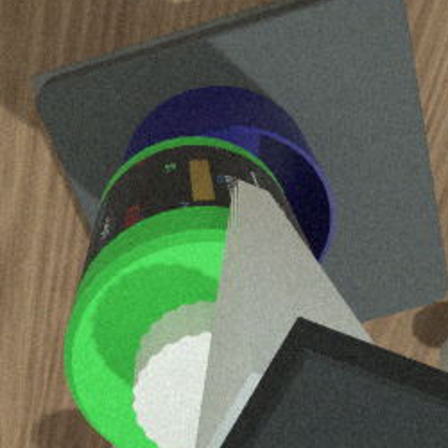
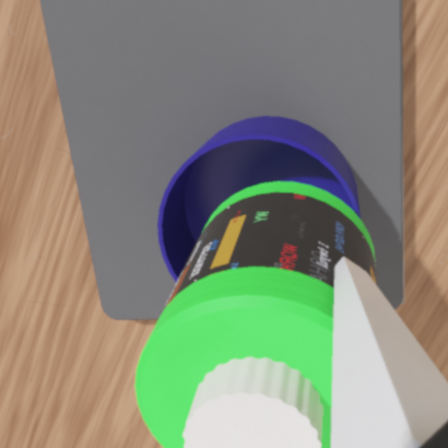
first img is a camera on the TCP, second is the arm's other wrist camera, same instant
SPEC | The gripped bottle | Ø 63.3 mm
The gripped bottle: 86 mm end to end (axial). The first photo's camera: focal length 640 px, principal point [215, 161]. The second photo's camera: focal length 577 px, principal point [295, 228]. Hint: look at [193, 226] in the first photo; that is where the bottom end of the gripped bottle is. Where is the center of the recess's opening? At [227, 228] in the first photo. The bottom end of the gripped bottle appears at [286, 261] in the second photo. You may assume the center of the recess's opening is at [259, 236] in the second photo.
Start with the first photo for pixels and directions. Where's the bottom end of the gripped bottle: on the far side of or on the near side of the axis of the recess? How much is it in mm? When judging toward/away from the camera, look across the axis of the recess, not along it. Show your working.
The first photo: leading end at [193, 226], recess at [227, 228]
The second photo: leading end at [286, 261], recess at [259, 236]
Let g be the gap along the axis, d the offset away from the first photo's camera, and s the offset to the right in the first photo
s ≈ -11.2 mm
In the first photo it looks -2.7 mm out along the axis: 0.52 g + 0.85 d + 0.04 s = -2.7
In the second photo it looks 5.0 mm out along the axis: 0.37 g - 0.9 d + 0.23 s = 5.0
Solving: g = 5.6 mm, d = -6.1 mm
=> Near side, 6.1 mm
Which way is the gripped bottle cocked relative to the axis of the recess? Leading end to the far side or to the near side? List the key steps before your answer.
Leading end at [193, 226]
50 mm back along its center line: [201, 306]
If it were straight, that would be at [203, 323]
The difference has a component of 17.1 px to the near side
At about 3.11 px/mm, that's 17.1 / 3.11 = 5.5 mm
Its back end leans asin(5.5 / 50) = 6° that way, so its leading end points to the far side
=> Far side
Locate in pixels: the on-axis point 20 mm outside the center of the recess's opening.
[233, 260]
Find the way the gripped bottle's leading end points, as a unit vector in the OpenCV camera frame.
[-0.07, -0.31, 0.95]
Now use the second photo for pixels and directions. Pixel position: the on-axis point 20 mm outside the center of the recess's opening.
[251, 257]
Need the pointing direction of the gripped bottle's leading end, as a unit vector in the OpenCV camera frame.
[0.08, -0.44, 0.89]
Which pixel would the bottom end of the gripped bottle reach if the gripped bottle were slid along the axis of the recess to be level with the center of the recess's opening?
[287, 255]
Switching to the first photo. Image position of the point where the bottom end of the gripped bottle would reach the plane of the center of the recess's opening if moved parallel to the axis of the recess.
[192, 217]
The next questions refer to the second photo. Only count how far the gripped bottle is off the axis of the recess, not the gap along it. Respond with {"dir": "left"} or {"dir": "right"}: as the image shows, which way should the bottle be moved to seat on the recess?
{"dir": "left"}
